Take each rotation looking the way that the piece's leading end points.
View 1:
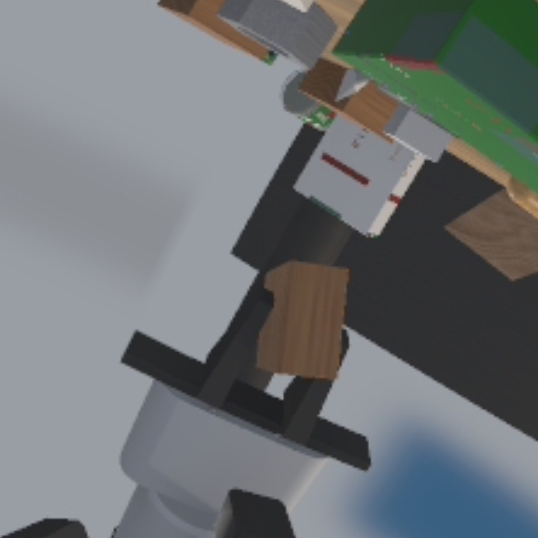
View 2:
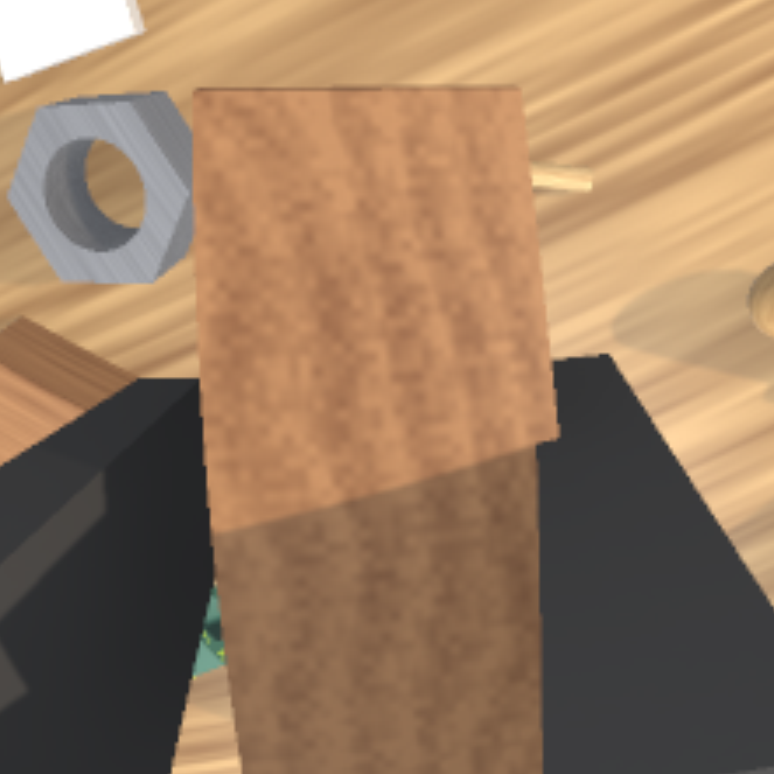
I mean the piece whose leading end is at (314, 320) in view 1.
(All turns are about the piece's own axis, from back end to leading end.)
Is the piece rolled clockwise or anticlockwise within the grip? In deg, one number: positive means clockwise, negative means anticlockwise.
19
